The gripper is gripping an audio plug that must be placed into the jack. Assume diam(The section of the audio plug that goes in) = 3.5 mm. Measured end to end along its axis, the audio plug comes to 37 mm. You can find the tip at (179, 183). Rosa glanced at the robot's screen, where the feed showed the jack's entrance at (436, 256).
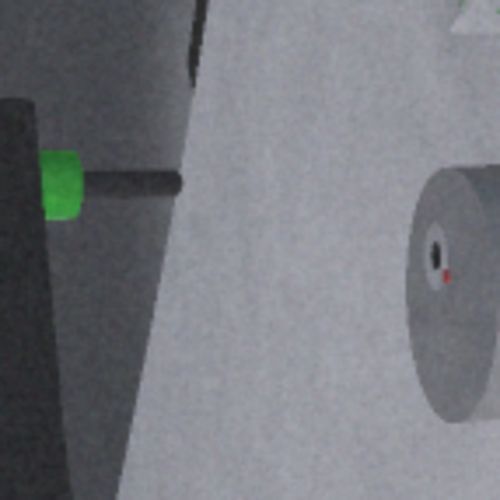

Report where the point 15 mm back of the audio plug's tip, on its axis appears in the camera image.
(64, 184)
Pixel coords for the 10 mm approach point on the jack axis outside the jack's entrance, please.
(364, 260)
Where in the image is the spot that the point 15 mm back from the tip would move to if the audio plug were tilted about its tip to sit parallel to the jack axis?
(58, 184)
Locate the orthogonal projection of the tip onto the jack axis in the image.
(175, 267)
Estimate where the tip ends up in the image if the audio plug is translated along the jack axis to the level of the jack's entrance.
(444, 174)
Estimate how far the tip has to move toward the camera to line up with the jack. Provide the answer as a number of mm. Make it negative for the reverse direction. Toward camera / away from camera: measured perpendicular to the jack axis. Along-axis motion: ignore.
-3.8
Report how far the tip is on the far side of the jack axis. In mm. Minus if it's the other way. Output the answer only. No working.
-3.8
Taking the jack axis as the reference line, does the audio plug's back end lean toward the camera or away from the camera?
toward
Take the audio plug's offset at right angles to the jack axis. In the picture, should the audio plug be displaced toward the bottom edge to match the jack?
Yes
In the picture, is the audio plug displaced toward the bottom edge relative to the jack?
No
